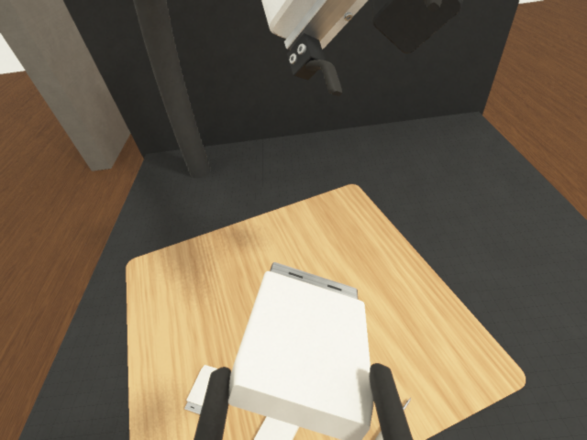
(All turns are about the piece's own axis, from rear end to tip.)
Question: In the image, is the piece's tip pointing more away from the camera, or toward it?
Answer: away

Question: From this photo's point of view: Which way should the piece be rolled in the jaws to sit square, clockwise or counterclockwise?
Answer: counterclockwise

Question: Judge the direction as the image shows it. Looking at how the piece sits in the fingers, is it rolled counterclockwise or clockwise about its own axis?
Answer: clockwise

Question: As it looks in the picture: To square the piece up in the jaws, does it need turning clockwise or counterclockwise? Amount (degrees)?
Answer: 18 degrees counterclockwise
